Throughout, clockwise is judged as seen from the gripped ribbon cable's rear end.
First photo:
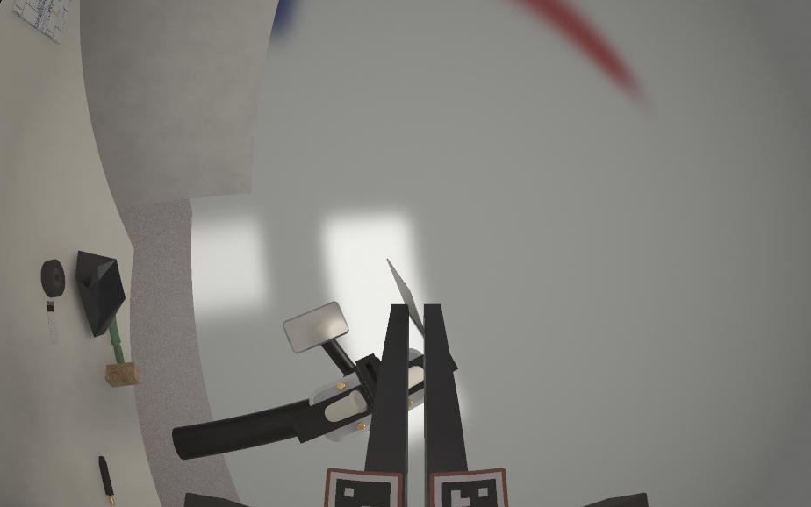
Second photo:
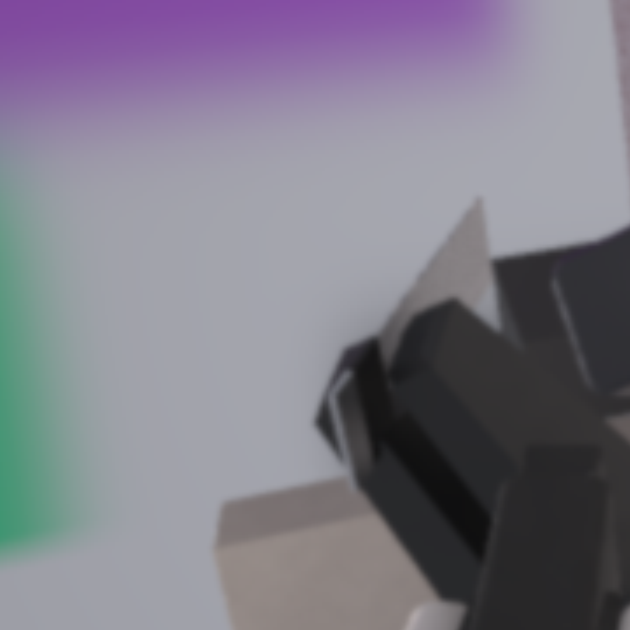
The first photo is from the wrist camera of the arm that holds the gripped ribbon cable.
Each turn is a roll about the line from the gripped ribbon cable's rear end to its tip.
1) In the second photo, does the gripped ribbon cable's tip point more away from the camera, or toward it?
Toward

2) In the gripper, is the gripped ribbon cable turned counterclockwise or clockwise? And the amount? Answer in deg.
30° counterclockwise

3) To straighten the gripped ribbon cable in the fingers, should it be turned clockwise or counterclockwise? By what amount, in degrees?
30° clockwise
